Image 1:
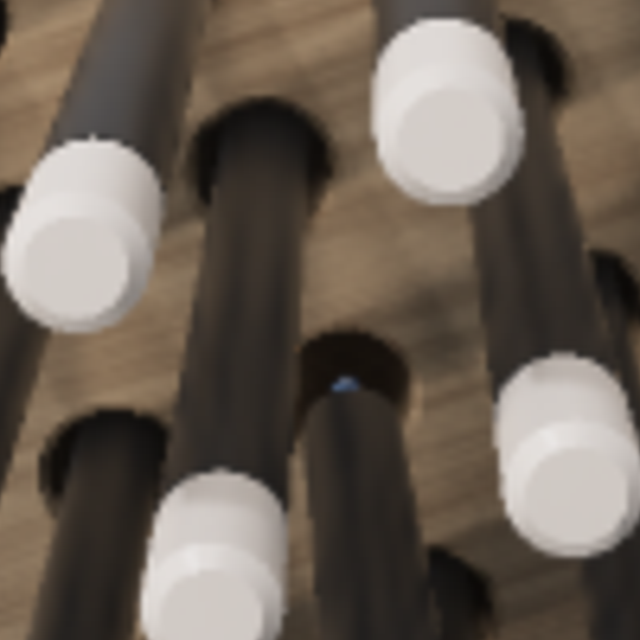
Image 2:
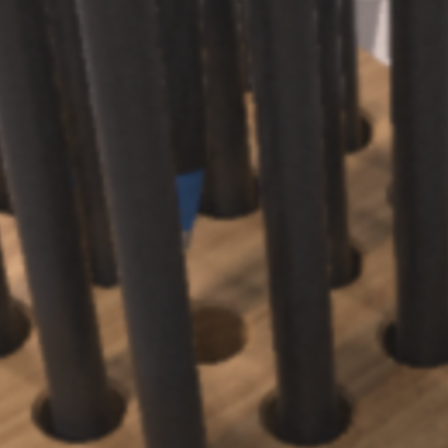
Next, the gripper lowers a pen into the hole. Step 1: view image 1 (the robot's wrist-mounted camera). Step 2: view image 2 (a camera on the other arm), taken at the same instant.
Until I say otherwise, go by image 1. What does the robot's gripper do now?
Tilt the pen's rear end 2° to the left, pivoting on its leading end. Shift the pen 5 mm away from the viewer. Then slide it straight in.
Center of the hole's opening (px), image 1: (345, 397)
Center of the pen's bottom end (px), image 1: (345, 380)
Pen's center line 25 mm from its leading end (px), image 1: (359, 484)
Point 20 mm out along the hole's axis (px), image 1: (344, 484)
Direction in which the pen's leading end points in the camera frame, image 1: [-0.07, -0.21, 0.98]
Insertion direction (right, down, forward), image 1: [-0.03, -0.24, 0.97]
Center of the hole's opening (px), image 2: (206, 331)
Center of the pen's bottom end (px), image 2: (187, 248)
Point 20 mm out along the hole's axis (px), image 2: (192, 209)
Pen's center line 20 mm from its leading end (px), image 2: (177, 114)
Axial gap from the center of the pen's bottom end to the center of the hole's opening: 10 mm
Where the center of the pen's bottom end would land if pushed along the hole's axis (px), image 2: (194, 308)
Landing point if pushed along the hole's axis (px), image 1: (345, 341)

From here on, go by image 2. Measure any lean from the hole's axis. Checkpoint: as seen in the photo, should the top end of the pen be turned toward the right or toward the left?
left
